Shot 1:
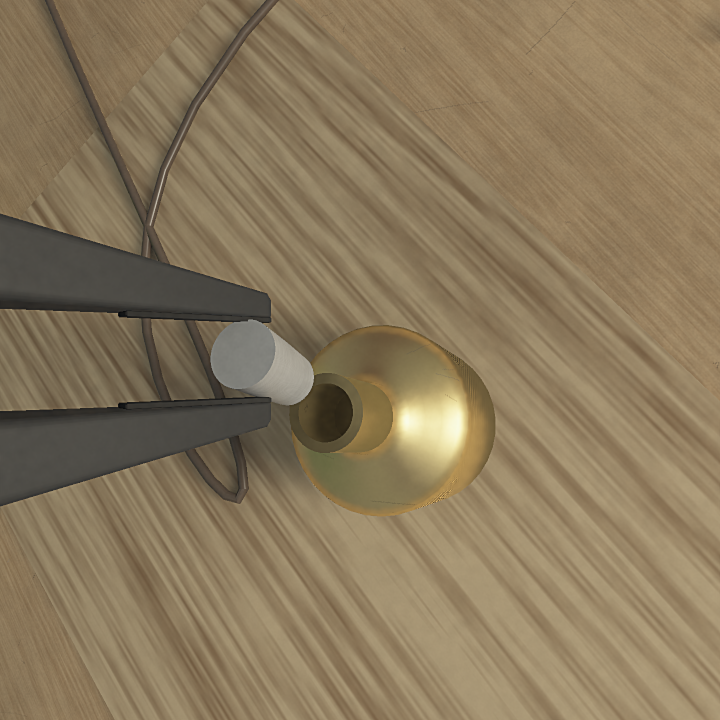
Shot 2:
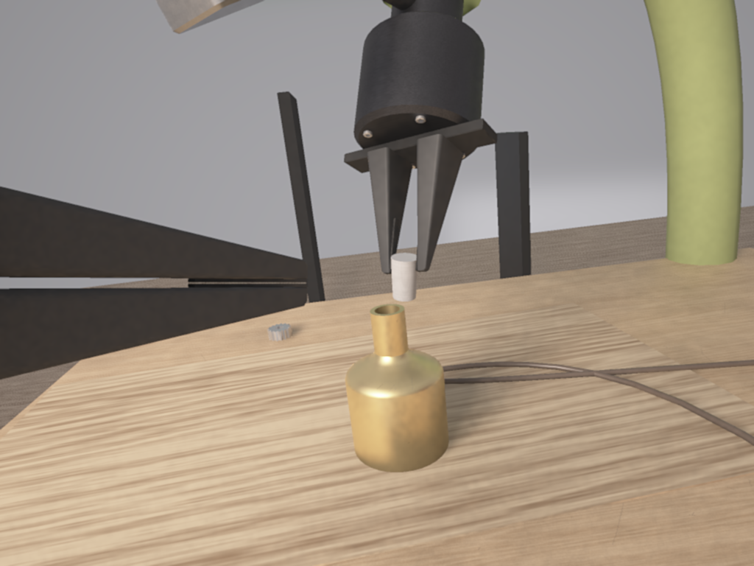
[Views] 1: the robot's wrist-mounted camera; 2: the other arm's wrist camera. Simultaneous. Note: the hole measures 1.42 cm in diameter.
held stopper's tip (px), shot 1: [289, 379]
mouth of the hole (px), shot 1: [325, 412]
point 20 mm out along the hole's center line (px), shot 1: [288, 408]
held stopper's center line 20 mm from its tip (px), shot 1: [249, 357]
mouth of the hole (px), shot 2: [387, 309]
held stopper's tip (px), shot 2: [404, 296]
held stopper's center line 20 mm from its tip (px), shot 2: [404, 262]
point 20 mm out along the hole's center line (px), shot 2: [383, 274]
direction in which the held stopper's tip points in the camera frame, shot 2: [0.01, 0.93, 0.37]
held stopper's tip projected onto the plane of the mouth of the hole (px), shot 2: [405, 306]
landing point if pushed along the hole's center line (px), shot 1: [299, 381]
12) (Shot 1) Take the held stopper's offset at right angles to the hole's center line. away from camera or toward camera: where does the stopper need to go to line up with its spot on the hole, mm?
toward camera, 8.2 mm
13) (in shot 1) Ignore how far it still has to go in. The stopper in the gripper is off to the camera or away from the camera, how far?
Away from the camera, 8.2 mm.
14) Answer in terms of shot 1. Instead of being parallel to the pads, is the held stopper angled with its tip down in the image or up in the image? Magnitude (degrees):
down, 14.8°
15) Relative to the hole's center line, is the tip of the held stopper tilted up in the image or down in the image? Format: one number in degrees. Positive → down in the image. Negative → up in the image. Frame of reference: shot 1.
7.7
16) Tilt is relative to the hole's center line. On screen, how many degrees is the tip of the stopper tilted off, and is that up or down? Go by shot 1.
7.7°, down
